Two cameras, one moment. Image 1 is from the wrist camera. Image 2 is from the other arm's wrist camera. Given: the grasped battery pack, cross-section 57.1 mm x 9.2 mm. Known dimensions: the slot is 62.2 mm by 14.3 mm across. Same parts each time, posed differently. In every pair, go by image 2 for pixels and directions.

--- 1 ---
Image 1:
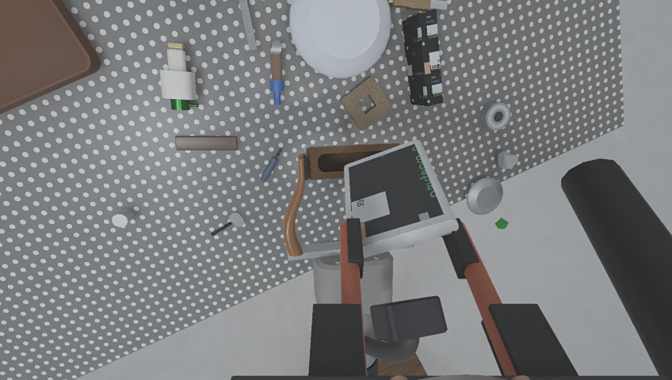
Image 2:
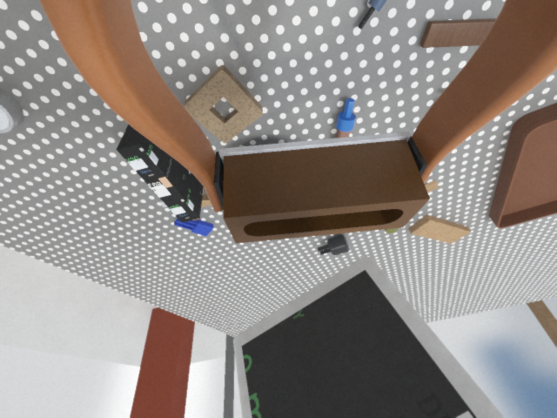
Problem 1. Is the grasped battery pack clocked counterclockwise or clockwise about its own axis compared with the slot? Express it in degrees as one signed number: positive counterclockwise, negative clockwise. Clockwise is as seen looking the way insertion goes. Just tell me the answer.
23.3

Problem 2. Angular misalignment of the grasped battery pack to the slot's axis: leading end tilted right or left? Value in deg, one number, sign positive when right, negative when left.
-14.6

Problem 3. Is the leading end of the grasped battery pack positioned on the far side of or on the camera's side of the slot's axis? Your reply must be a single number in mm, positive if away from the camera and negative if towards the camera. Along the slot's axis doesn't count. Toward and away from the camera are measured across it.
1.1

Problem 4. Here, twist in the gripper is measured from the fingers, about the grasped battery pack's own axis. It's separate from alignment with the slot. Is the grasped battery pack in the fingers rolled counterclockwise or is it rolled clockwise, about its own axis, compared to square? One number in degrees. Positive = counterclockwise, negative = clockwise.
23.3

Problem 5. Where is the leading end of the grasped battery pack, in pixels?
(303, 303)

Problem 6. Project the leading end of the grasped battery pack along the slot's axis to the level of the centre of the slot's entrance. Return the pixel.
(293, 228)

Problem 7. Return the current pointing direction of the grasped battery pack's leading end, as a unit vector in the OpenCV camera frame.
[-0.25, -0.50, 0.83]

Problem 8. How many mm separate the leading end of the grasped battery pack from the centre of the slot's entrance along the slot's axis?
28.5 mm

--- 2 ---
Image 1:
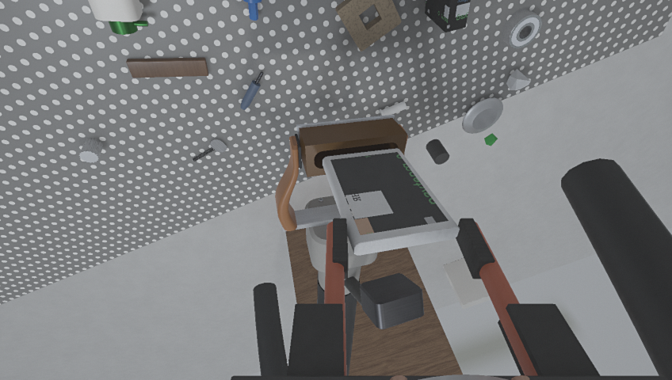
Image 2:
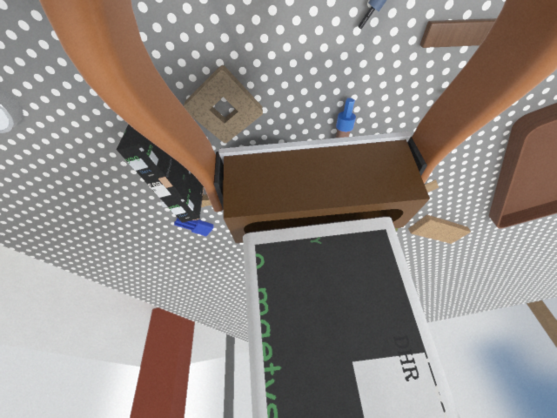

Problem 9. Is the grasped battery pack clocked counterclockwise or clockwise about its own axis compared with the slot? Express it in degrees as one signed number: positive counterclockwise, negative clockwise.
0.0

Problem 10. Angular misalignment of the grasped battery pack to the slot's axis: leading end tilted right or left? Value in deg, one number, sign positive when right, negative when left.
-1.4

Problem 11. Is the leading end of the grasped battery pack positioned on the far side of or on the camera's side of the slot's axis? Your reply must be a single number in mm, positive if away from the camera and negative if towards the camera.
-1.3

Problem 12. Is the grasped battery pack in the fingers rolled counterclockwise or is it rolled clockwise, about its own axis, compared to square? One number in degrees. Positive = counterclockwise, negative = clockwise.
-0.1

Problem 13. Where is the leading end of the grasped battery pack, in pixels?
(316, 229)

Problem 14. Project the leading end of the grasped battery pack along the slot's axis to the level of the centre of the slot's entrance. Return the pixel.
(315, 223)

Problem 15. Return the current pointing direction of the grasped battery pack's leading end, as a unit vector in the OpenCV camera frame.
[-0.11, -0.88, 0.47]

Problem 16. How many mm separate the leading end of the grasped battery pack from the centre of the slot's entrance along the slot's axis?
2.5 mm

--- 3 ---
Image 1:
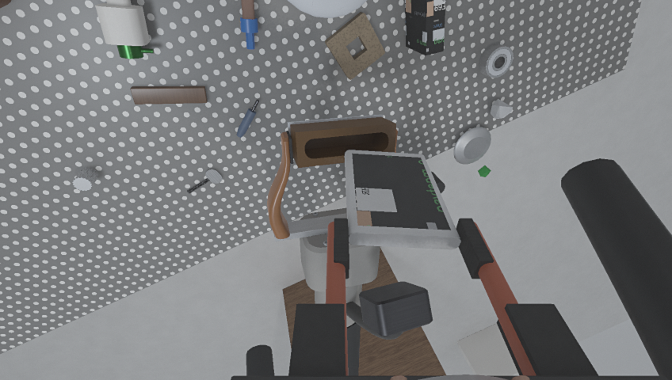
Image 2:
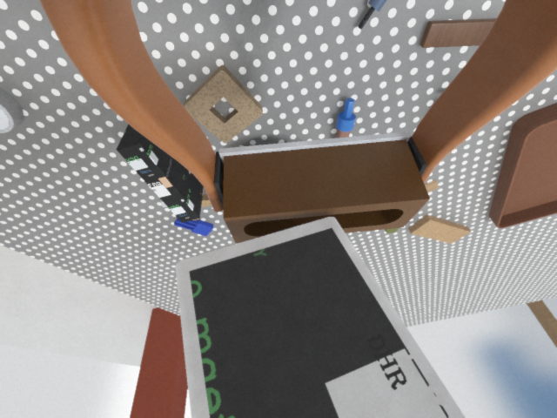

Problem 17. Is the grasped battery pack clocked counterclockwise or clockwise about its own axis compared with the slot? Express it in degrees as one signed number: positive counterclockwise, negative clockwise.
-3.9

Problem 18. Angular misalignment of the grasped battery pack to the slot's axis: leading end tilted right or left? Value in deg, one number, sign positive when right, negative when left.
-15.9

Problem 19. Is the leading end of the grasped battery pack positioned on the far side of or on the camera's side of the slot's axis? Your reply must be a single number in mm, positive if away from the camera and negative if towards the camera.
-10.4

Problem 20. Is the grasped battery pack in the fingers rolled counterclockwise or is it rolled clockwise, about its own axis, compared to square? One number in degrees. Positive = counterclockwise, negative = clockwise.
-3.9

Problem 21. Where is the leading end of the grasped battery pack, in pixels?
(261, 244)

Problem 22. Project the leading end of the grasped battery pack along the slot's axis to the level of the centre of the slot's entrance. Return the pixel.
(259, 219)

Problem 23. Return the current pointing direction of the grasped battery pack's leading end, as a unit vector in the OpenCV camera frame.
[-0.33, -0.70, 0.64]

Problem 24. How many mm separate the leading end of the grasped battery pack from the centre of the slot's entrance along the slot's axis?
9.5 mm

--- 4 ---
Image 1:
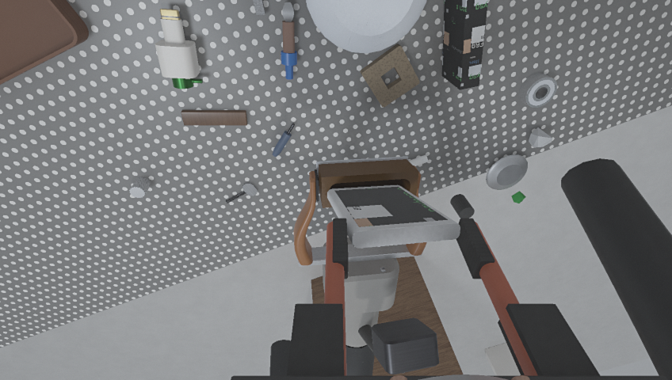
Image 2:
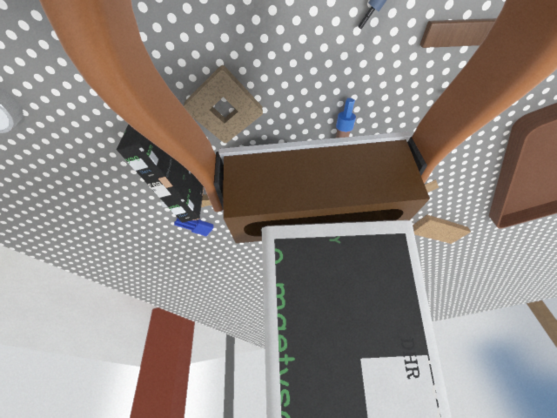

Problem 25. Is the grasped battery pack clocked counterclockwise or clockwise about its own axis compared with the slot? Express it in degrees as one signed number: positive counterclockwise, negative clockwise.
-1.4

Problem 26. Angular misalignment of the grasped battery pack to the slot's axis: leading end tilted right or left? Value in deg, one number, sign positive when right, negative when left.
4.8

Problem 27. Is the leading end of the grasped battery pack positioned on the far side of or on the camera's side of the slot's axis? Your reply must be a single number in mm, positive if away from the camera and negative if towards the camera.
-0.3

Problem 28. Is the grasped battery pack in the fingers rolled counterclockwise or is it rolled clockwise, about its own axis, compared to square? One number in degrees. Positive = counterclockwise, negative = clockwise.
0.9

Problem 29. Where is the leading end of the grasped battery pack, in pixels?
(335, 225)

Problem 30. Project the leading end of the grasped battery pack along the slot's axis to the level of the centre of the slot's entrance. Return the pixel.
(334, 221)

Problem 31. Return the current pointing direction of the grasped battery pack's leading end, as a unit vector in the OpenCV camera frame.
[-0.04, -0.95, 0.30]

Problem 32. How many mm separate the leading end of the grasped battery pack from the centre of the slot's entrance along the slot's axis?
2.0 mm
